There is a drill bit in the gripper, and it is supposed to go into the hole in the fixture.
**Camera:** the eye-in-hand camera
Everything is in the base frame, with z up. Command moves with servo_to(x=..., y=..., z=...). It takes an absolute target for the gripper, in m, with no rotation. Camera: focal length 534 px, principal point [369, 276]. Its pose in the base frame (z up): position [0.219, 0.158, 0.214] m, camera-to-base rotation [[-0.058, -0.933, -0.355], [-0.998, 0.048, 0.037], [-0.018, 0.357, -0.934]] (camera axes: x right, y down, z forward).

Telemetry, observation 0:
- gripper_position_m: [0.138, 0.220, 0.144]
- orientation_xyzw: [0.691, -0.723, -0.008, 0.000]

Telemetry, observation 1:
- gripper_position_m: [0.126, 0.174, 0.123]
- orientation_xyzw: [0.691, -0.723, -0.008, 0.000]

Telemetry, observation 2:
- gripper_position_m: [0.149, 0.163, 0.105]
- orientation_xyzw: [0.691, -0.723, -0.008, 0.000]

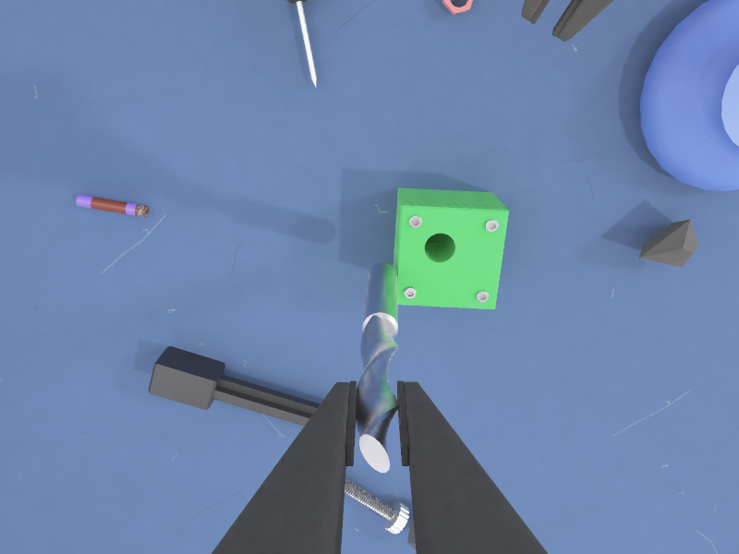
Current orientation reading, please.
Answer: [0.691, -0.723, -0.008, 0.000]
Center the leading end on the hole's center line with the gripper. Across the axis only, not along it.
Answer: servo_to(x=0.158, y=0.142, z=0.105)
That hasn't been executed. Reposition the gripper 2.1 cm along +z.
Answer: servo_to(x=0.149, y=0.163, z=0.126)
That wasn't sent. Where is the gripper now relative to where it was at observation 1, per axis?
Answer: [0.023, -0.011, -0.018]
